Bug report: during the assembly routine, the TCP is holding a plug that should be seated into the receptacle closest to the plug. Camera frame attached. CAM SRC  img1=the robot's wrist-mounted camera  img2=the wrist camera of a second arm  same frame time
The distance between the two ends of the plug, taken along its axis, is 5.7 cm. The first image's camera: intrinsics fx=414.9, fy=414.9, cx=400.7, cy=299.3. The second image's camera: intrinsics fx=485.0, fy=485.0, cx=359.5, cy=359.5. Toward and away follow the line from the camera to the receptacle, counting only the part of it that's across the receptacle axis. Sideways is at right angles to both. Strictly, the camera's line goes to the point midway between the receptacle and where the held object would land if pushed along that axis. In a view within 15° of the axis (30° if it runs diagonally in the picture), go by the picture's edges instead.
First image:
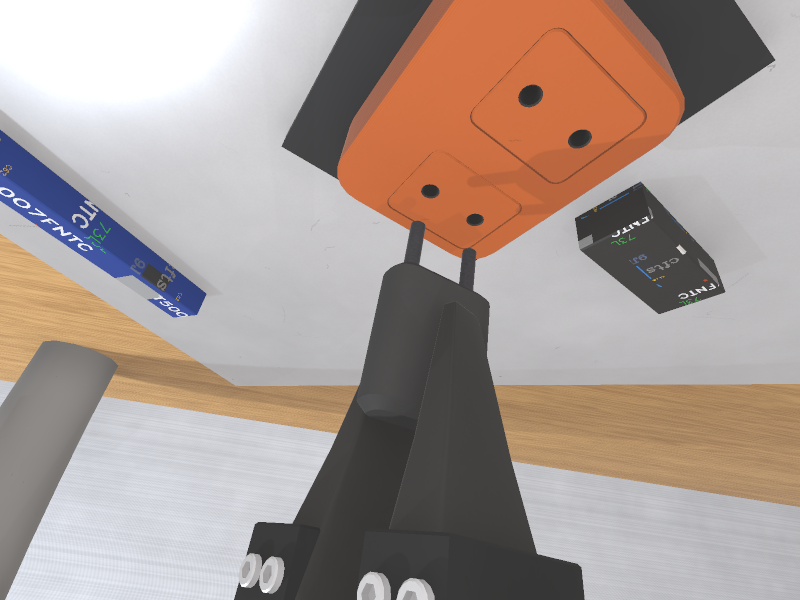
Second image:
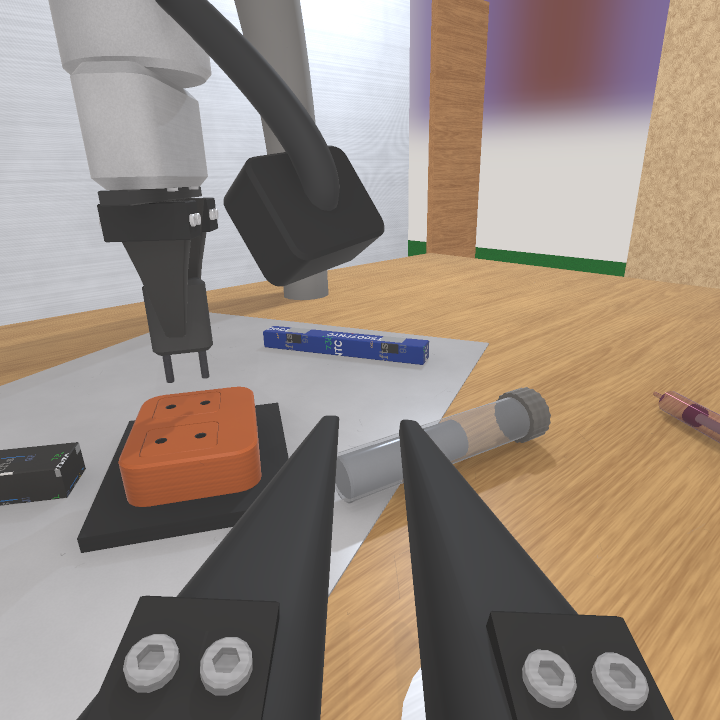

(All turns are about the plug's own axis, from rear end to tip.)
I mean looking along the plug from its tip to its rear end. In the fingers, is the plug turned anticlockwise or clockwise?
clockwise
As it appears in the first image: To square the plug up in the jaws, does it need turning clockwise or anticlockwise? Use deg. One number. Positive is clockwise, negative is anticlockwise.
15
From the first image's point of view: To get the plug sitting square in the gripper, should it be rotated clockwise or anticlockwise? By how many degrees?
15 degrees clockwise
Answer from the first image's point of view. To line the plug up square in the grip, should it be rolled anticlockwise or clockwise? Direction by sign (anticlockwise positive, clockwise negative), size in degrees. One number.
-15
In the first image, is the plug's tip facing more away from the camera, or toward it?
away
